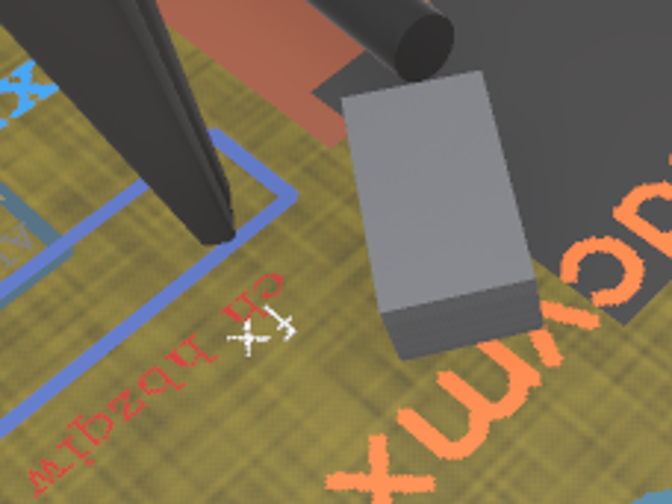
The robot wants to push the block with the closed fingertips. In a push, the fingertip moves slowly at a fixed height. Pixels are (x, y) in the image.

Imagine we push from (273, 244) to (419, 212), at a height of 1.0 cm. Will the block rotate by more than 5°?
No.
